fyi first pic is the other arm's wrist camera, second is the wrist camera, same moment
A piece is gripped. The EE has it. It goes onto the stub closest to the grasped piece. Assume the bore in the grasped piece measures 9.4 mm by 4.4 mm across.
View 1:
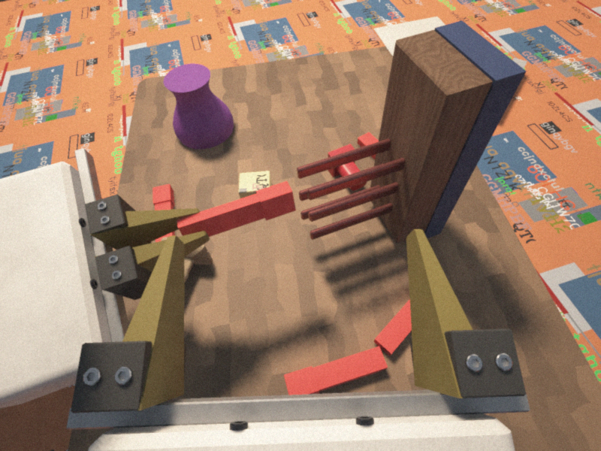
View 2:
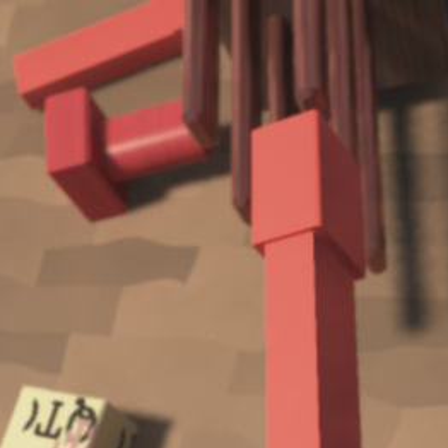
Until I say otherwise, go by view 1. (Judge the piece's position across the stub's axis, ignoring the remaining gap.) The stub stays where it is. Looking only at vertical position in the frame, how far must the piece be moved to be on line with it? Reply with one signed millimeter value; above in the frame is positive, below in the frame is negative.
-3 mm
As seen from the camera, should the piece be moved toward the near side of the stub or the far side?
far
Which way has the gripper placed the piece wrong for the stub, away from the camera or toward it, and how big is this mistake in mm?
Toward the camera, 3 mm.
